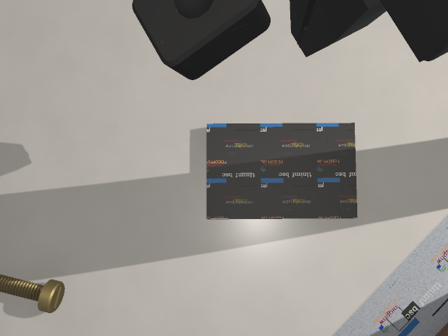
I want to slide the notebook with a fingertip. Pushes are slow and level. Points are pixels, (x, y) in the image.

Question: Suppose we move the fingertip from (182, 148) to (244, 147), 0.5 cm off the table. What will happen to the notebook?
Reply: It slides, and turns clockwise by about 10° (seen from above).
